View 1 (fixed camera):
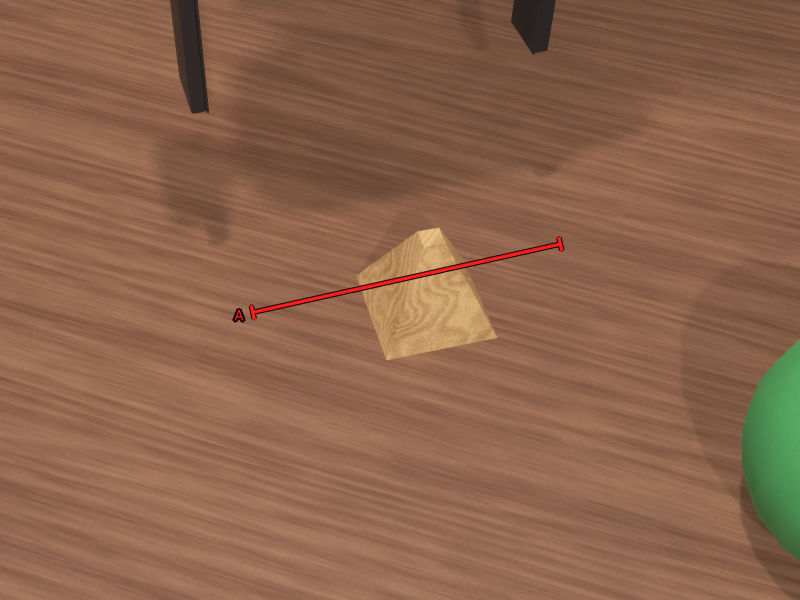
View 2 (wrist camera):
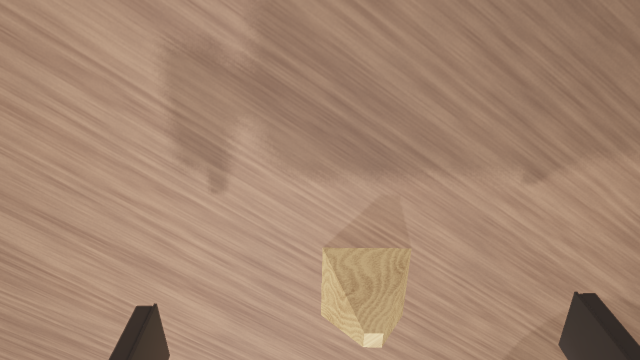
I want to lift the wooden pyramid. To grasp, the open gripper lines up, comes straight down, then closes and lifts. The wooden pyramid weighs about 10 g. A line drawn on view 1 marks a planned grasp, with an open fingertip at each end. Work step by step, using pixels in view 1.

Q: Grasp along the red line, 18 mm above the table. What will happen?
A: Open fingertips: (252, 312) and (560, 244)
Way in: clear.
The fingers overlap it by 14 mm from their tips.
Width at the pads: 19 mm
Once gripped, the pads press on it about 25° from head-on.
Weight: about 10 g
Center of mass: (427, 286), 1 mm horizontally from the middle of where it's gripped
The pads can hold that.
Answer: It's held firmly, and lifts cleanly.
